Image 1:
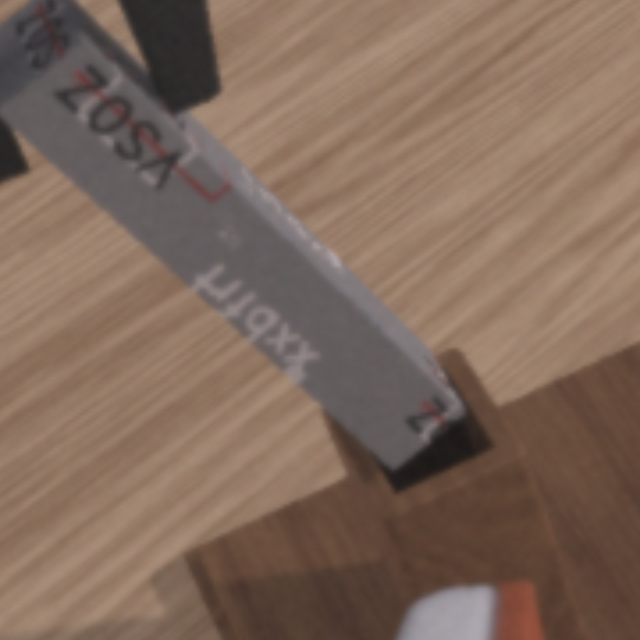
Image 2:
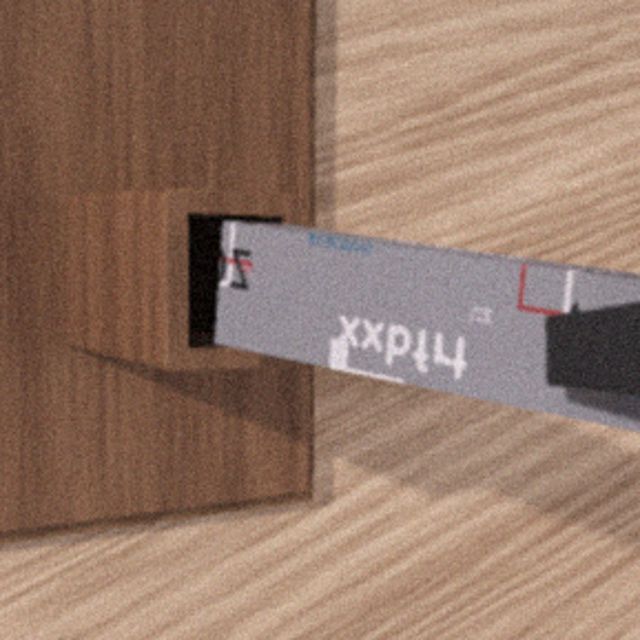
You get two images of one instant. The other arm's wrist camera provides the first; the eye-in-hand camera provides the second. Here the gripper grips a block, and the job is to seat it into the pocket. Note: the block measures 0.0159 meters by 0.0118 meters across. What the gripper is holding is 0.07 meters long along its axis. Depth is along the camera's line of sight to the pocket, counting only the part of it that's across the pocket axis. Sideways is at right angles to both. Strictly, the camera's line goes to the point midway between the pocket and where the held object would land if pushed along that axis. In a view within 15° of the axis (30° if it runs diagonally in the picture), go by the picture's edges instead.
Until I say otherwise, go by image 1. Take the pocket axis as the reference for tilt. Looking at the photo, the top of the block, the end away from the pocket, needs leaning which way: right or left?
right
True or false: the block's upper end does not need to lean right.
false
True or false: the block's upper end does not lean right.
true
